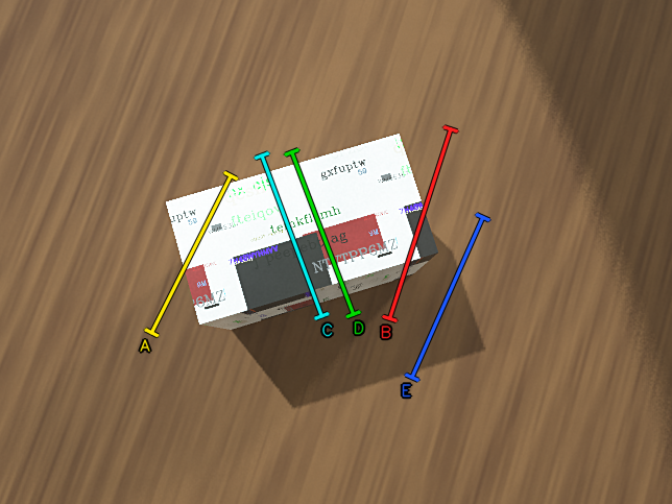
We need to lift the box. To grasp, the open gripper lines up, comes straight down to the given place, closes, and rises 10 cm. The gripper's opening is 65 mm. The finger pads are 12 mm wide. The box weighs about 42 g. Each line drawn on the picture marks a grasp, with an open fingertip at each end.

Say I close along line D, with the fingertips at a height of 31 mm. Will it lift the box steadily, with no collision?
Yes.
